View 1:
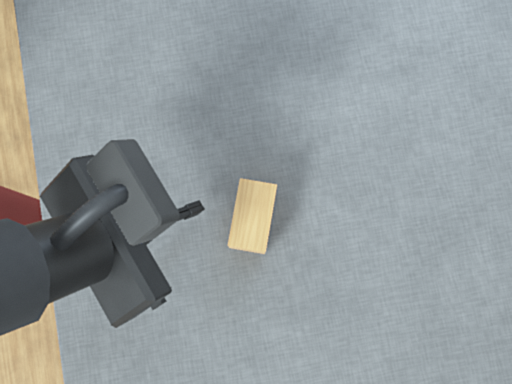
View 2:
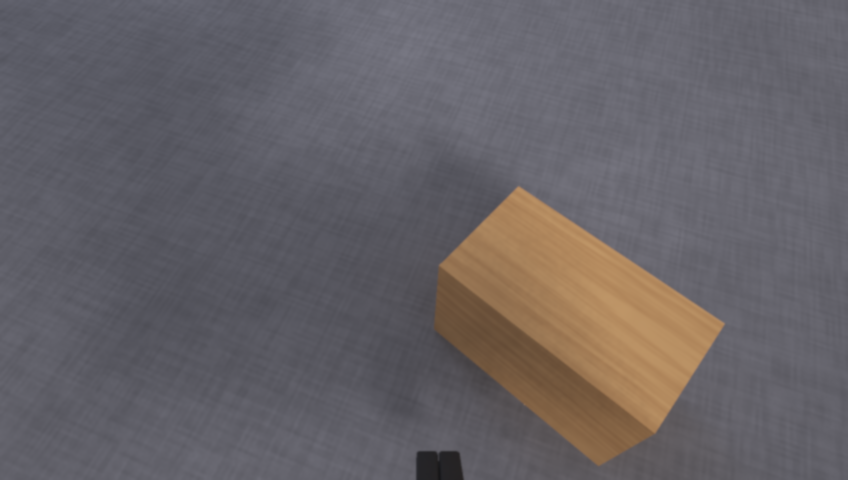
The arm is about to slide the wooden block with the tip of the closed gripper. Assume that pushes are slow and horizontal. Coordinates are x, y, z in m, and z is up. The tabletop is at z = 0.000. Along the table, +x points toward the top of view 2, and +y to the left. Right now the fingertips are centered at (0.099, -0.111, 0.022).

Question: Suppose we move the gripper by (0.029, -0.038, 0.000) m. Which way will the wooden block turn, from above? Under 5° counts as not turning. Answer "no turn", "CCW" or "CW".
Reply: CCW

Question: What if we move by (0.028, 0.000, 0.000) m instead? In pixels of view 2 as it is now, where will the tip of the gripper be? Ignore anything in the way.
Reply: (436, 369)

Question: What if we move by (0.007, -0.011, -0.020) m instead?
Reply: (470, 458)

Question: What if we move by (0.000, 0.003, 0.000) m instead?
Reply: (424, 474)
